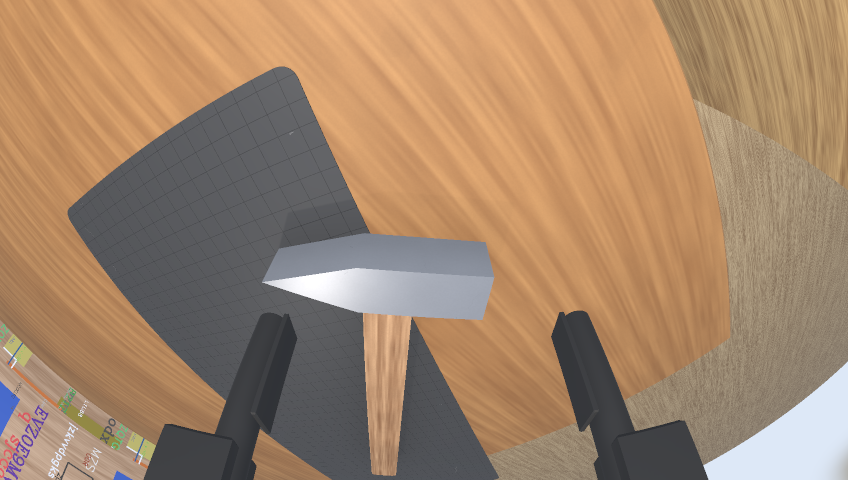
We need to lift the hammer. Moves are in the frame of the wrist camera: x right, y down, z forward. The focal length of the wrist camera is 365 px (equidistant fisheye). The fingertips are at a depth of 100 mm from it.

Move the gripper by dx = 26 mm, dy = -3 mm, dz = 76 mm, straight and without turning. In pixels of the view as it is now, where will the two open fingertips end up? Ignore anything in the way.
(398, 284) and (550, 281)

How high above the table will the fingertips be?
15 mm

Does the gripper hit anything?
Yes
